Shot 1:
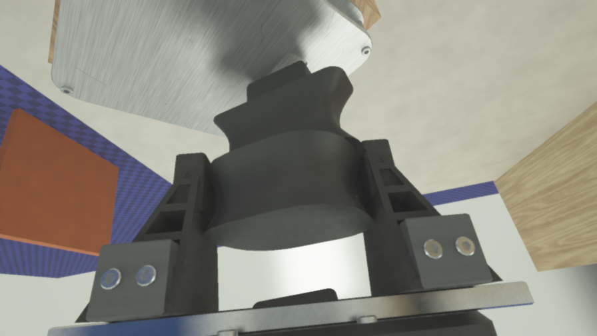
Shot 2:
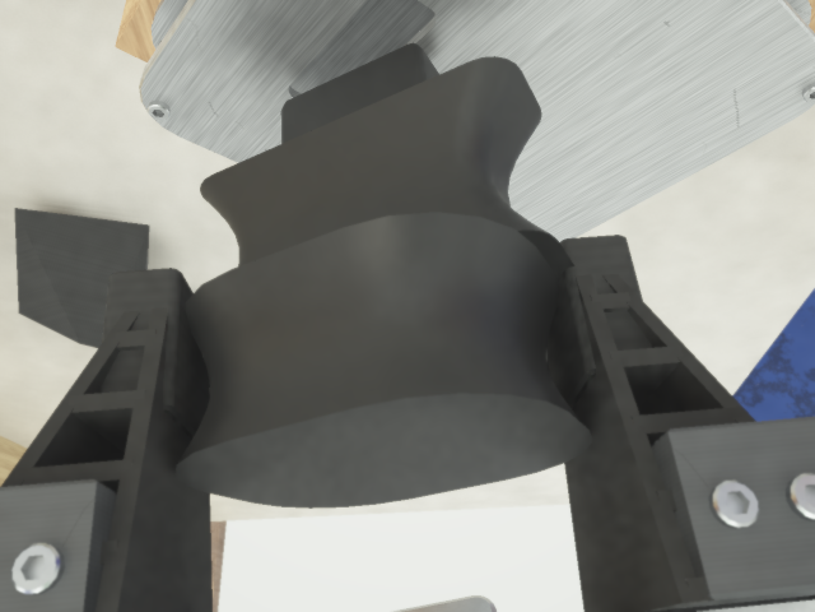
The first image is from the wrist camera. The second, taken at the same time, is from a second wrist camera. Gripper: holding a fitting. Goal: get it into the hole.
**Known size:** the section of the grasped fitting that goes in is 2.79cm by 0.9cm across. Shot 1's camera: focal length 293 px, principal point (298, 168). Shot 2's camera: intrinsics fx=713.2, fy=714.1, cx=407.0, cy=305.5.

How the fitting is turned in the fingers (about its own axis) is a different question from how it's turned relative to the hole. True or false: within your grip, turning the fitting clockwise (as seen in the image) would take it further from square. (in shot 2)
False
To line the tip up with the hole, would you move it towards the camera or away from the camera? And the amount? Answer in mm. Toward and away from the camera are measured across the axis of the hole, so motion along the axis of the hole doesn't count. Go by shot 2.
towards, 4.2 mm
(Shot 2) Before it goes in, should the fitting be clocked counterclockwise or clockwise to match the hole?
counterclockwise
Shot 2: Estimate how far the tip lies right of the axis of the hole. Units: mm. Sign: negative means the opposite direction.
0.2
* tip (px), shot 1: (278, 78)
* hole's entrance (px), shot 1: (277, 80)
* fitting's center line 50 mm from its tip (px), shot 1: (286, 186)
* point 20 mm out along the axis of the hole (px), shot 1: (284, 117)
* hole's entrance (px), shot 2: (358, 57)
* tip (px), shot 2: (358, 88)
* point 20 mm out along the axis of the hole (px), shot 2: (356, 148)
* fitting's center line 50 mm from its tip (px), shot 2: (379, 351)
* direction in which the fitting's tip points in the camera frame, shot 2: [-0.09, -0.89, 0.45]
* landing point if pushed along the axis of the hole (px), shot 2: (359, 75)
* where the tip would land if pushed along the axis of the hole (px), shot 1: (277, 73)
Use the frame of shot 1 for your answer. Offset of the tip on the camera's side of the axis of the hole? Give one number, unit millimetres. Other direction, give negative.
4.2
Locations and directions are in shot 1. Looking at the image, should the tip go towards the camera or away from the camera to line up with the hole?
away
